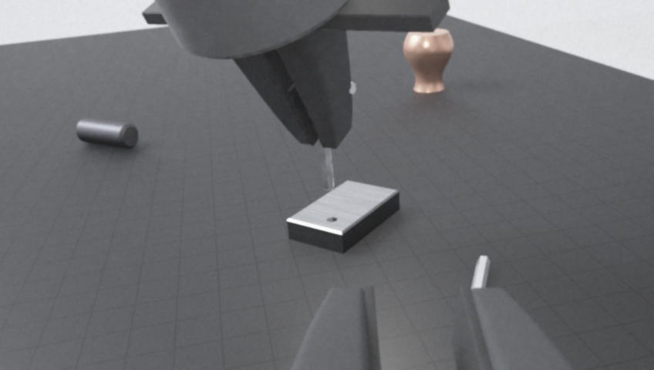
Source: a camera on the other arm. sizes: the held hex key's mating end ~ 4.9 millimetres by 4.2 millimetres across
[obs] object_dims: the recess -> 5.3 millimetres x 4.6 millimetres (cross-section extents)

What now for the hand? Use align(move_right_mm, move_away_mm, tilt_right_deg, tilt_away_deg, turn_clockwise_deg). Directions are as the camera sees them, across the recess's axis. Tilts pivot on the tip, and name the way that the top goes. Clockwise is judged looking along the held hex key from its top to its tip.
align(0.1, -0.1, 0, 0, 0)
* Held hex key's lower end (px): (329, 188)
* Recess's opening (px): (332, 219)
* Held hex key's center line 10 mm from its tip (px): (327, 166)
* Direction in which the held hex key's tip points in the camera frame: [0.08, 0.92, 0.39]
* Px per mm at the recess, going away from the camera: 1.0
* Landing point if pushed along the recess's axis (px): (331, 219)
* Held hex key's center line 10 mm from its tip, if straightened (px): (327, 166)
